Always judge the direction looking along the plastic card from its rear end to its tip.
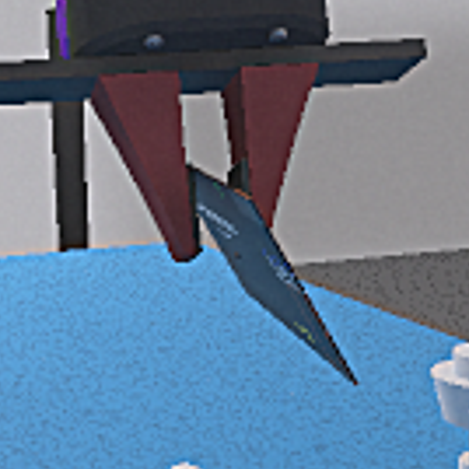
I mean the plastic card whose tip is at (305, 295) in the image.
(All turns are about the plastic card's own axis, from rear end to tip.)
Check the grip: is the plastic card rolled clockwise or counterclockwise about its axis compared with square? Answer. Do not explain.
clockwise

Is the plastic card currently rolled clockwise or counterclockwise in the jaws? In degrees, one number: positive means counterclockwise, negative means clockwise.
-29.8
